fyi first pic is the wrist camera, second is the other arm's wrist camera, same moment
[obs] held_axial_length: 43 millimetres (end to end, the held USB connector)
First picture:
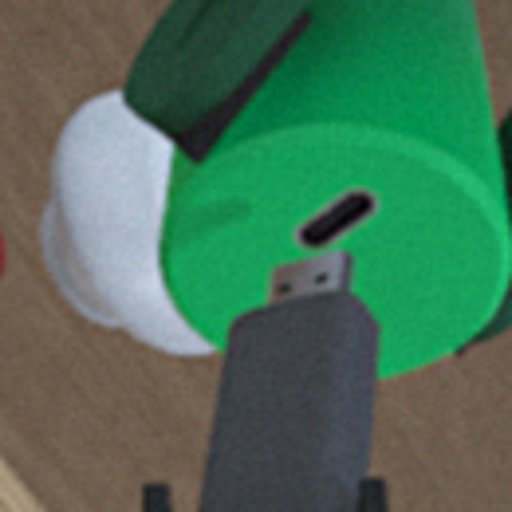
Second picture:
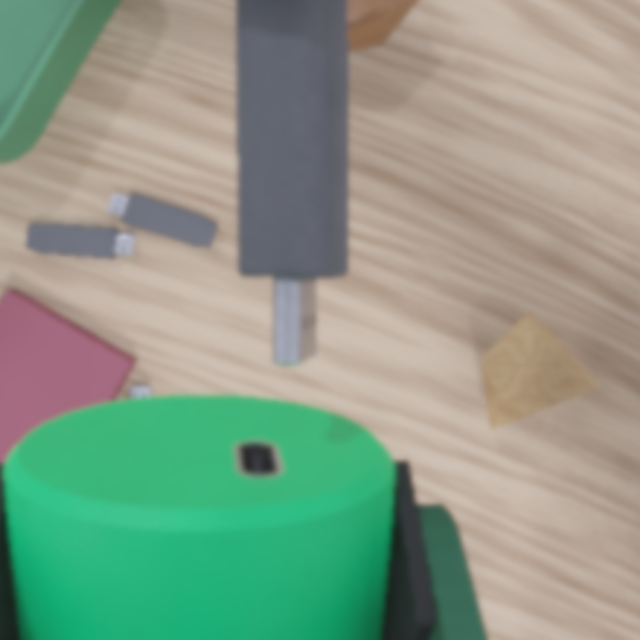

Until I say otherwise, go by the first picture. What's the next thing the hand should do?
Swing the held USB connector's tail end 4.8° right and 4.7° towards the camera, pivoting on its tip. Twist it 18.5° counterclockwise, as seen from its tail end. Move the held USB connector 2.1 mm right and 2.1 mm away from the camera. Then slide it straight in.
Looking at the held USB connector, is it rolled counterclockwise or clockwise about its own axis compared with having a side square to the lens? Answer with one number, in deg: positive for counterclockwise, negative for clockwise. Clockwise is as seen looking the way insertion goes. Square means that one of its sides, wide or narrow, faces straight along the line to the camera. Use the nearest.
31.9
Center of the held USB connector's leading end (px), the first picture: (312, 265)
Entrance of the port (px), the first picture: (335, 220)
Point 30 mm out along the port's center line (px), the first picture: (335, 467)
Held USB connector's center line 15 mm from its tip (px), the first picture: (295, 398)
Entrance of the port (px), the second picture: (257, 458)
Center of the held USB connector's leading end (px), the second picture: (294, 360)
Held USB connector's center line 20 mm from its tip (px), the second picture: (295, 122)
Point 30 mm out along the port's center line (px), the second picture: (260, 102)
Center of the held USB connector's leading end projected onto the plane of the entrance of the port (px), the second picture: (292, 458)
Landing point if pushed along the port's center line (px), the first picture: (313, 203)
